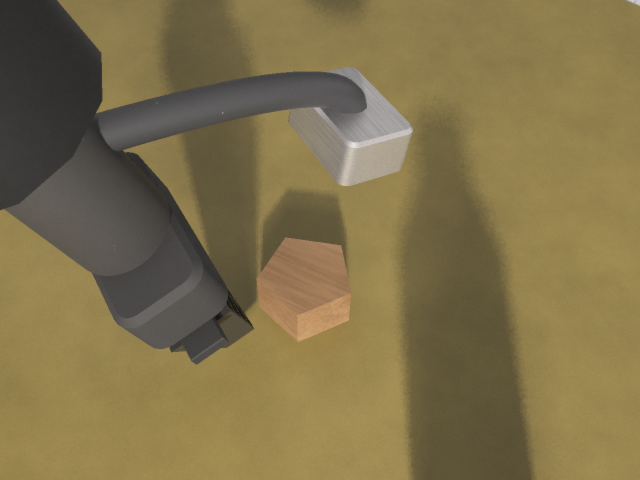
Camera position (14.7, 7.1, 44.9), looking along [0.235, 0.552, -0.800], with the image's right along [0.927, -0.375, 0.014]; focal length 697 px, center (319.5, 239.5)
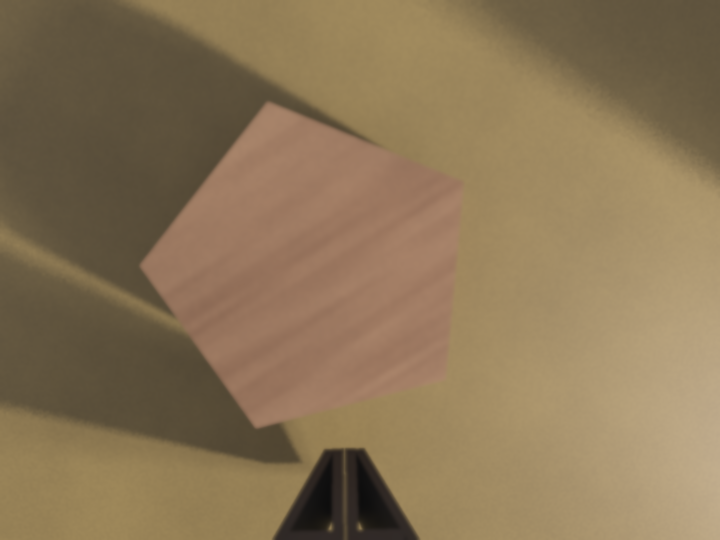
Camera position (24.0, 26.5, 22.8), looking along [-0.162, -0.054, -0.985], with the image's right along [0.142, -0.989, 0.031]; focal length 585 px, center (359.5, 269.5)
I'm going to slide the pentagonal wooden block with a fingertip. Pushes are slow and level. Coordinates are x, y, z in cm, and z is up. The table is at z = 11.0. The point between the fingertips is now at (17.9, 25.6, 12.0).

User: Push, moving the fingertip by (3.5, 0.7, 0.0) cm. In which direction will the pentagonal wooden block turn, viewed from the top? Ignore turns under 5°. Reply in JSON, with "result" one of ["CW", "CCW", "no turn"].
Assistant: {"result": "no turn"}
